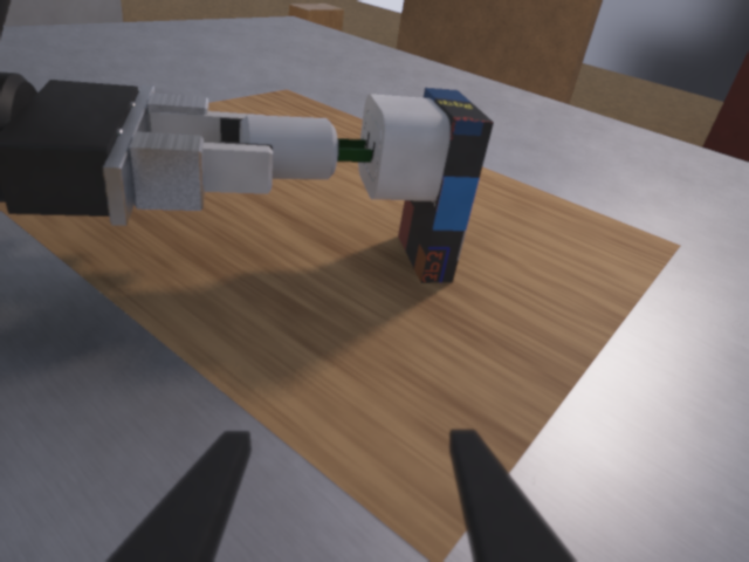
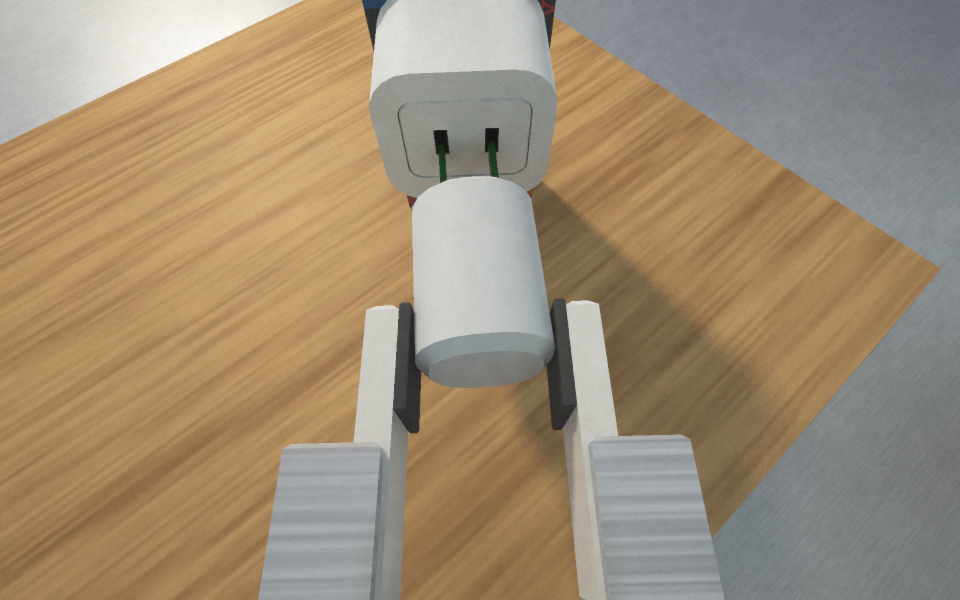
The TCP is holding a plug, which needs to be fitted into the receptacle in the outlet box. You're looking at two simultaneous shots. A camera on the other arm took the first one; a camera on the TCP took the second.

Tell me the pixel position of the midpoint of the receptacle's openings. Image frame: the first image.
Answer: x=370, y=145

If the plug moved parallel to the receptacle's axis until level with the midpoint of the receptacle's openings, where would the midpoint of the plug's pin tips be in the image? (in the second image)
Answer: x=466, y=149

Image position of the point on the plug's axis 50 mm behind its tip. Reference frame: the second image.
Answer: x=482, y=328

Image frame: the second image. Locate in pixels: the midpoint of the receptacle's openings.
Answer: x=466, y=141

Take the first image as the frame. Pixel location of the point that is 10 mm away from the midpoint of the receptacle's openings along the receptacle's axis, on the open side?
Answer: x=350, y=144

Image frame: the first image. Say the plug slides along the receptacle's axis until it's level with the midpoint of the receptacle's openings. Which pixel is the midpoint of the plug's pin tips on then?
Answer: x=369, y=150

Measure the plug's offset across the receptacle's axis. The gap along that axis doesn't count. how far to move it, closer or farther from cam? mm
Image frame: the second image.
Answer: closer, 2.9 mm

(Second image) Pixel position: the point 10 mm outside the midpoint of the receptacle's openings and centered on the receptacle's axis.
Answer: x=467, y=171

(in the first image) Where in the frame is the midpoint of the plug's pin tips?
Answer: x=368, y=150

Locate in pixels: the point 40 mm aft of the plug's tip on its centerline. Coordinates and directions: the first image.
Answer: x=285, y=148

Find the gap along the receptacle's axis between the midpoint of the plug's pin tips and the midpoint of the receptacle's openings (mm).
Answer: 0.4 mm

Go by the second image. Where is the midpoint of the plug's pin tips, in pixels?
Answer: x=466, y=151

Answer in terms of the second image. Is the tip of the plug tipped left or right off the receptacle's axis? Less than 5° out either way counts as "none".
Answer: none

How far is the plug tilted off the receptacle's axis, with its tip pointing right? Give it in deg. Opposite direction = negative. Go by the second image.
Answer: -2

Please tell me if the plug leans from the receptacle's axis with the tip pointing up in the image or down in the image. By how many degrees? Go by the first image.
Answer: Up, 1°

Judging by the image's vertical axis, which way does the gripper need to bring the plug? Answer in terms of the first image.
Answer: Up

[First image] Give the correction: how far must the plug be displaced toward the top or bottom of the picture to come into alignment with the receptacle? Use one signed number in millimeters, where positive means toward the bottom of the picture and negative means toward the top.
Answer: -2.6 mm
